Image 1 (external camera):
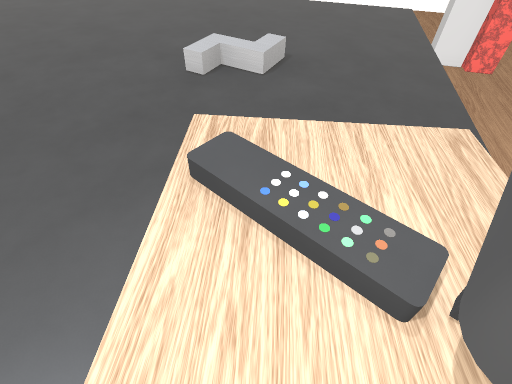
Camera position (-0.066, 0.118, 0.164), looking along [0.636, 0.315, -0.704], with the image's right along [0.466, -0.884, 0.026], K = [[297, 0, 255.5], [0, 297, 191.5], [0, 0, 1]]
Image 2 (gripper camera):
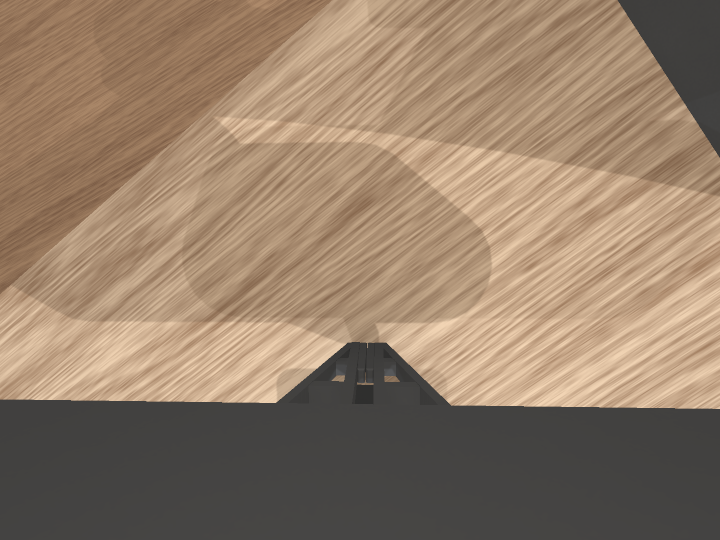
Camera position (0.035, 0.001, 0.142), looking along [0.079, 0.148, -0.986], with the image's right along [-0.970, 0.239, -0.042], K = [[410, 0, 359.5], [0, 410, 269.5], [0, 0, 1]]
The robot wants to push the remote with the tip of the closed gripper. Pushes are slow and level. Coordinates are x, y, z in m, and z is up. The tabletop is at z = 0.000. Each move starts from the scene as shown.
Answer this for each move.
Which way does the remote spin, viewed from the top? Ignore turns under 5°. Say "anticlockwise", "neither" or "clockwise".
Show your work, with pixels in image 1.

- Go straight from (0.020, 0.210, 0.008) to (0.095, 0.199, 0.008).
Center of mass: (297, 205)
Path: (187, 231) to (255, 172)
Looking along the push, its line passes 0.046 m left of the center of mass.
Pushing on the left turns it clockwise.
Answer: clockwise

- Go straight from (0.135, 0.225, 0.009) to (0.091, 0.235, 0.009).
Center of mass: (297, 205)
Path: (251, 137) to (214, 159)
Looking along the push, its line passes 0.082 m right of the center of mass.
Pushing on the right turns it counterclockwise.
Answer: anticlockwise

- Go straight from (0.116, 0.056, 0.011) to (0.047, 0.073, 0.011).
Center of mass: (297, 205)
Path: (452, 217) to (414, 290)
Looking along the push, its line passes 0.087 m left of the center of mass.
Pushing on the left turns it clockwise.
Answer: clockwise

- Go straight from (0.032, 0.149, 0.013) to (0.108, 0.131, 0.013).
Center of mass: (297, 205)
Path: (279, 252) to (344, 186)
Looking along the push, its line passes 0.016 m right of the center of mass.
Pushing on the right turns it counterclockwise.
Answer: anticlockwise

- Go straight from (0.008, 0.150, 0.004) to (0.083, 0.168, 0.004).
Center of mass: (297, 205)
Path: (258, 290) to (284, 197)
Looking along the push, its line passes 0.011 m left of the center of mass.
Pushing on the left turns it clockwise.
Answer: clockwise

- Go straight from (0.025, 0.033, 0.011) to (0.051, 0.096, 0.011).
Center of mass: (297, 205)
Path: (497, 366) to (374, 266)
The line of the push goes through the center of mass.
That leaves almost no lever to turn it.
Answer: neither

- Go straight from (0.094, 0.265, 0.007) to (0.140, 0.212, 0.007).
Center of mass: (297, 205)
Path: (188, 148) to (265, 139)
Looking along the push, its line passes 0.087 m left of the center of mass.
Pushing on the left turns it clockwise.
Answer: clockwise
